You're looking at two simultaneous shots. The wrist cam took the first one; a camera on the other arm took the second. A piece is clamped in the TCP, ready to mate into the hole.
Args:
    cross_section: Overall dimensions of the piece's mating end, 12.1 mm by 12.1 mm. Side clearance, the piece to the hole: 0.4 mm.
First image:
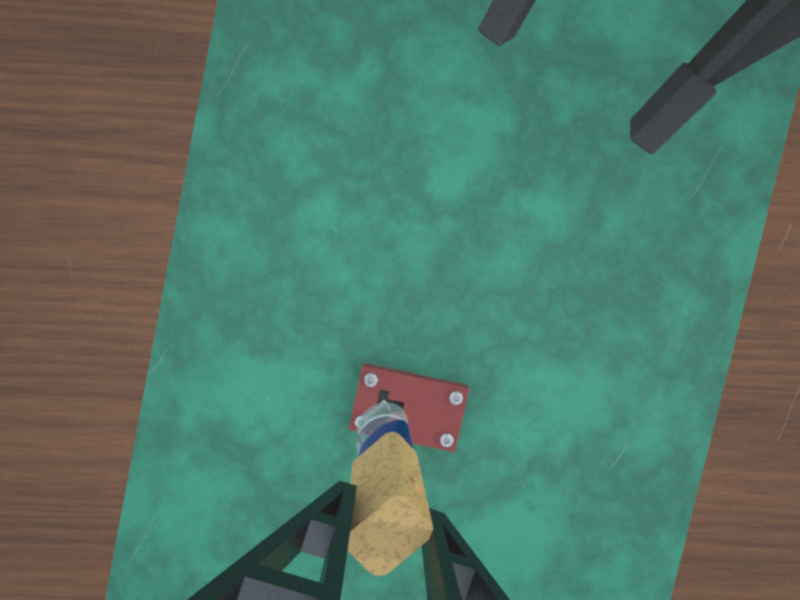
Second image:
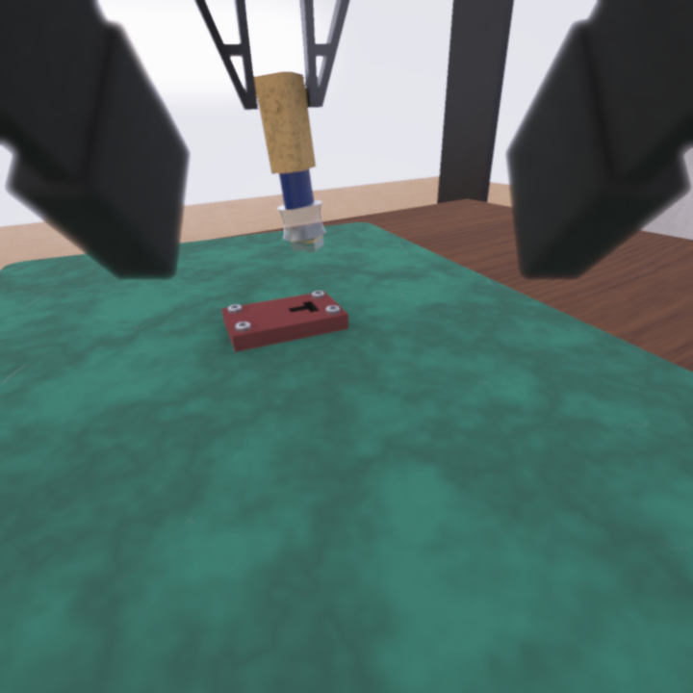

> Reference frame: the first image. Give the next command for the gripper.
Swing the piece's back end 4° left and 4° to the near side, pivoting on its tip. Twist it 37° counterclockwise, as seen from its back end. Move the piece 3.0 mm right and 3.0 mm to the far side. Then slide it straight in.
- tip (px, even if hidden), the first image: (382, 419)
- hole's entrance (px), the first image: (390, 404)
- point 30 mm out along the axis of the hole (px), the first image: (389, 428)
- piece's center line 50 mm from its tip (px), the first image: (386, 495)
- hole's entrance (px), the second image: (302, 308)
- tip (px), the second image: (307, 249)
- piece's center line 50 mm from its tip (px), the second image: (286, 123)
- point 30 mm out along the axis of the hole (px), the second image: (297, 246)
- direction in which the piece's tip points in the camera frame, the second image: [0.12, 0.89, 0.44]
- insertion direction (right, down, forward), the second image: [0.02, 0.88, 0.47]
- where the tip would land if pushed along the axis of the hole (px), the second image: (311, 308)
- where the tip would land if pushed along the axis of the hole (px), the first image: (384, 398)
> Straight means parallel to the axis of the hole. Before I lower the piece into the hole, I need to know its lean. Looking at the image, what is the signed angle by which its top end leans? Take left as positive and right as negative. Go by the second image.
5°
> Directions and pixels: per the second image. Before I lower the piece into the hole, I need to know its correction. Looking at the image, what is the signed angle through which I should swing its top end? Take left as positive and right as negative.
-5°
